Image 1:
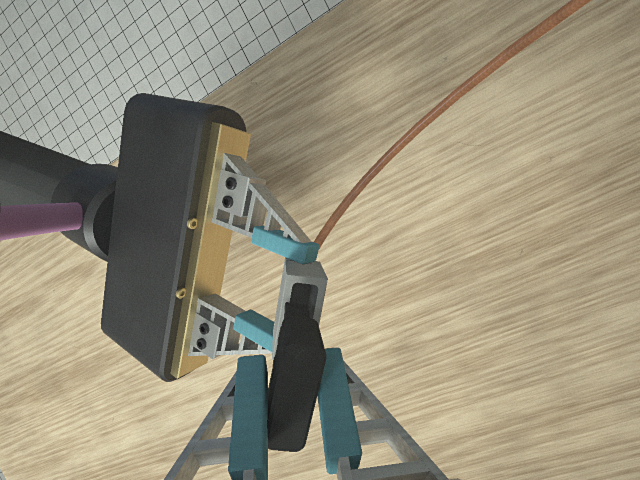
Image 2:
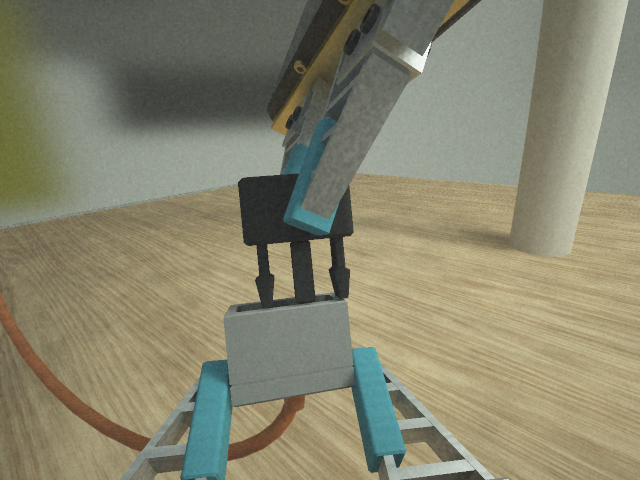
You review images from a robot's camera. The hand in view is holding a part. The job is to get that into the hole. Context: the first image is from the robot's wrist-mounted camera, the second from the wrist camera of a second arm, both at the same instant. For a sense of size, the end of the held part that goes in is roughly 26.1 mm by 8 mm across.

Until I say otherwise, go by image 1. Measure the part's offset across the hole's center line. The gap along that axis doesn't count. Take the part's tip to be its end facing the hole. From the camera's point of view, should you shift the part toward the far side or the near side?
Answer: The near side
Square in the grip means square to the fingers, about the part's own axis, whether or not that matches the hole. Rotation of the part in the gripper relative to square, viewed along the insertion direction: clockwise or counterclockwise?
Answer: Clockwise
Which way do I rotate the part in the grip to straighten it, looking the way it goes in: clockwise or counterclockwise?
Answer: counterclockwise
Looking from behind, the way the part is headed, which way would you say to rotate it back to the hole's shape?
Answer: Counterclockwise.
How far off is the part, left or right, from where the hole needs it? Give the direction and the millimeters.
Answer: 3.8 mm left
